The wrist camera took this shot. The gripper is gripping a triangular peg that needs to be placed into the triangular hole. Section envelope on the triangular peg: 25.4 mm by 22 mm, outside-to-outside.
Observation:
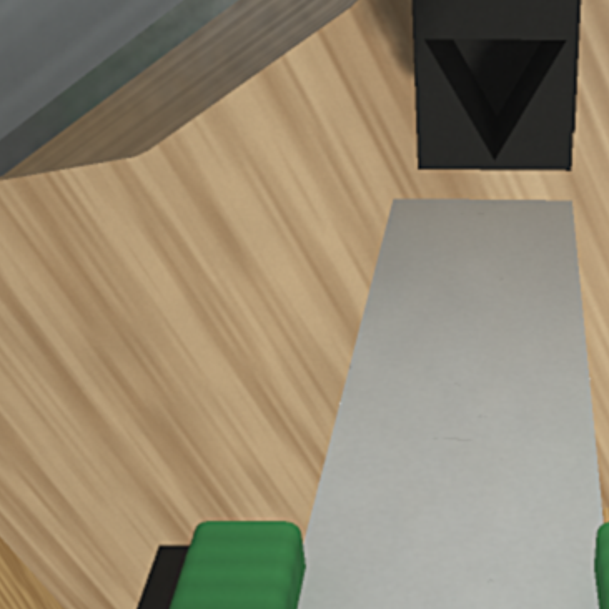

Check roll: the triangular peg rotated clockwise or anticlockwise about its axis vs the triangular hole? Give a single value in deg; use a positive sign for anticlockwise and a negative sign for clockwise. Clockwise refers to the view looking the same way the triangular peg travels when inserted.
0
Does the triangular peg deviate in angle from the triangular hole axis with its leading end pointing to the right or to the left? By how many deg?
0°
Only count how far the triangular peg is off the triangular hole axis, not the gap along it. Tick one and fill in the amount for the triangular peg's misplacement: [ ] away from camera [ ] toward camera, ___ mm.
Away from camera, 3 mm
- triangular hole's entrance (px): [495, 81]
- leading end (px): [482, 247]
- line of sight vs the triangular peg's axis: 23°
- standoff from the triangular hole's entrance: 74 mm
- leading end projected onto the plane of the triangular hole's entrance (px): [493, 97]
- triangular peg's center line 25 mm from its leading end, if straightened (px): [477, 327]
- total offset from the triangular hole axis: 3 mm
